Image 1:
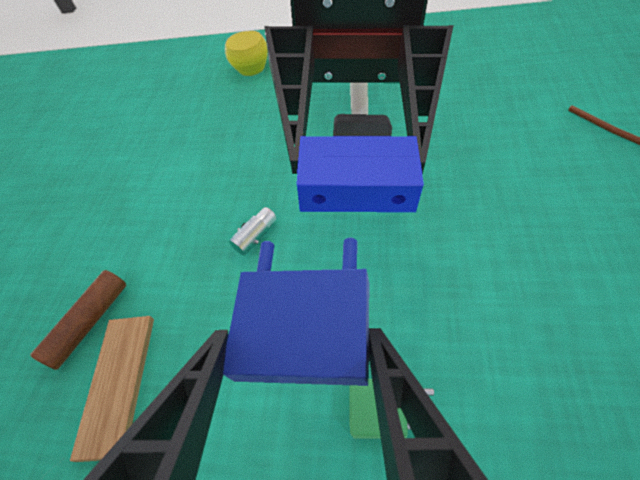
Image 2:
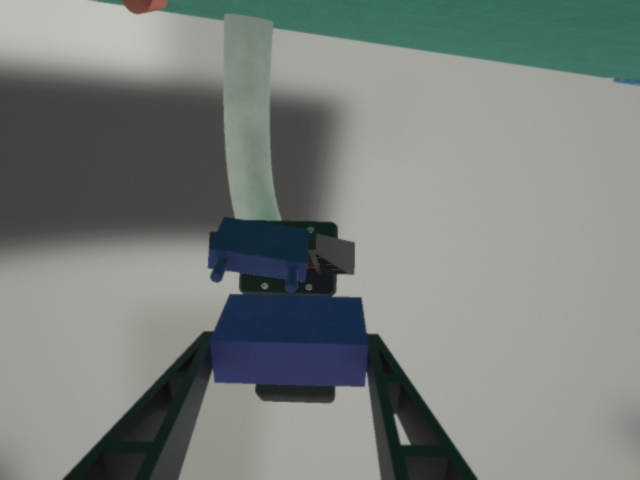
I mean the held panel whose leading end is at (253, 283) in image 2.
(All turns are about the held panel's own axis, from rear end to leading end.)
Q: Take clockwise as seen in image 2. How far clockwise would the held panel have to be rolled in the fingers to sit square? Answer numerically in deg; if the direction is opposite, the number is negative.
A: -10
